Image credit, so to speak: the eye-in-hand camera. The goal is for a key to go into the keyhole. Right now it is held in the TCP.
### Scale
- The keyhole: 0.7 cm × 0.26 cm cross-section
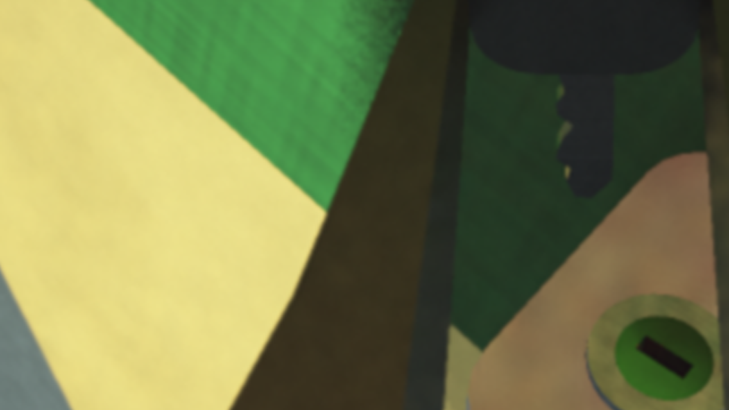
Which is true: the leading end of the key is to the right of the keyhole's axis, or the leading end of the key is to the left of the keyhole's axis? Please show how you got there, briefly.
Tip at [583, 191], keyhole at [664, 357]
Gap along the axis ≈ 25.9 mm
Pushed straight in, it lands at [560, 328]
Its miss has a component of 107.3 px left
Scale that way ≈ 8.19 px/mm
Offset = 107.3 / 8.19 = 13.1 mm
So: Left
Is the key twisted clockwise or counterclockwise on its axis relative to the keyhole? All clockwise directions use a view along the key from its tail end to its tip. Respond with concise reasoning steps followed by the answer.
Across its tip, its midline runs from [575, 191] to [592, 191]
Matched to the keyhole, that would run from [576, 187] to [590, 194]
So it's rolled about 34° counterclockwise
So: Counterclockwise
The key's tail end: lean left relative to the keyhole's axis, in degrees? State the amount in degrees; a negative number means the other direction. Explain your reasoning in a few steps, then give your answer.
Tip at [583, 191]
20 mm back along its center line: [583, 62]
If it were straight, that would be at [605, 60]
The difference has a component of 20.9 px left
At about 9.97 px/mm, that's 20.9 / 9.97 = 2.1 mm
Its tail end leans asin(2.1 / 20) = 6° that way, so its tip points right
So: +6
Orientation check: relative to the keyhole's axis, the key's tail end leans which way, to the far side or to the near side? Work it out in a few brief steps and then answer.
Tip at [583, 191]
20 mm back along its center line: [583, 62]
If it were straight, that would be at [605, 60]
The difference has a component of 5.3 px to the near side
At about 6.85 px/mm, that's 5.3 / 6.85 = 0.8 mm
Its tail end leans asin(0.8 / 20) = 2° that way, so its tip points to the far side
So: Near side
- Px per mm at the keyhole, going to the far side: 6.8
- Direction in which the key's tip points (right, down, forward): [0.03, 0.72, 0.70]
